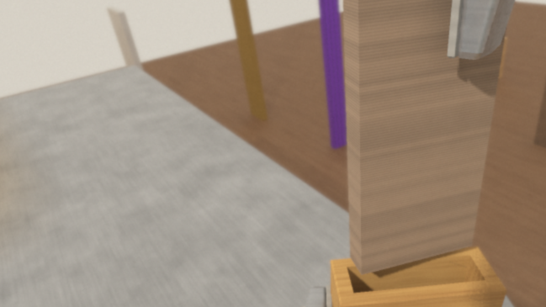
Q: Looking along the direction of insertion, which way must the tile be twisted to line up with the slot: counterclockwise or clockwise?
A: clockwise

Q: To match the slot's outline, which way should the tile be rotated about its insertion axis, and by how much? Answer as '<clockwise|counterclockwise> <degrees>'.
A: clockwise 11.5

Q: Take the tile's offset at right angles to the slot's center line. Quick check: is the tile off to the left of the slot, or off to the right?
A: It's off to the left.

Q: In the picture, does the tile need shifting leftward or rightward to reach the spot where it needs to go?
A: It needs shifting rightward.

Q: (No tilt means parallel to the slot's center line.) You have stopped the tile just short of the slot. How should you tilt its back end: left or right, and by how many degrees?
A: Right, 2.6°

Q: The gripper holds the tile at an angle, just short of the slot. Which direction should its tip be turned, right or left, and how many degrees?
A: Left, 2.6 degrees

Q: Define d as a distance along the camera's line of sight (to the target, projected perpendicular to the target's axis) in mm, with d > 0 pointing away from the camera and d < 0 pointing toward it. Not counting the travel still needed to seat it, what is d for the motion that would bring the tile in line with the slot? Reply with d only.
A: -3.9

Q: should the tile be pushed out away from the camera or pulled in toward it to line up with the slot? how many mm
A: pulled in toward the camera, 3.9 mm
